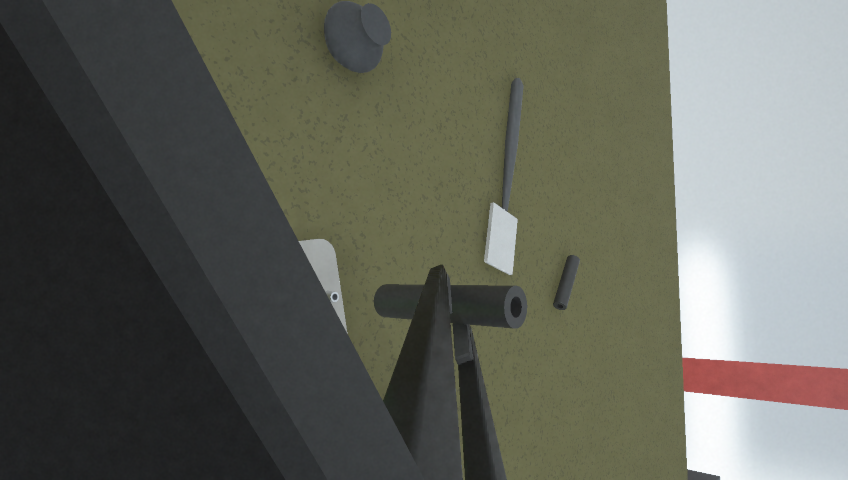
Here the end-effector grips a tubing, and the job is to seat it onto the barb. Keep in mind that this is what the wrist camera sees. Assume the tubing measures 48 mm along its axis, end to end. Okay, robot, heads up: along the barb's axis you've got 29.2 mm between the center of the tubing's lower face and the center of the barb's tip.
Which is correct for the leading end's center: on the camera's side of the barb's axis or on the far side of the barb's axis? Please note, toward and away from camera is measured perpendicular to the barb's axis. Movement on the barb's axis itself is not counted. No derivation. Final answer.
Camera's side
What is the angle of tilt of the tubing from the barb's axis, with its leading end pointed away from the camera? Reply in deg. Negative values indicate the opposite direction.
1.9
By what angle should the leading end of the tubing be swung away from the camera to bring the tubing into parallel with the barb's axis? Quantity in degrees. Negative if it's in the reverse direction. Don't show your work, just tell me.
-1.9
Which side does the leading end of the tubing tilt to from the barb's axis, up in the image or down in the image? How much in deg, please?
2.1° up
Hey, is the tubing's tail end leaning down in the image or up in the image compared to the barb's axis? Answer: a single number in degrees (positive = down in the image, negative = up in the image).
2.1
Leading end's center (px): [385, 300]
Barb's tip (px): [334, 296]
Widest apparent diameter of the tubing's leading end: 33 px
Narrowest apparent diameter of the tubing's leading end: 25 px
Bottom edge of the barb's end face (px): [334, 302]
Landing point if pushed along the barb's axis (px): [330, 301]
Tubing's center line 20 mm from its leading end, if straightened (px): [433, 300]
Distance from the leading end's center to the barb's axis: 2.5 mm
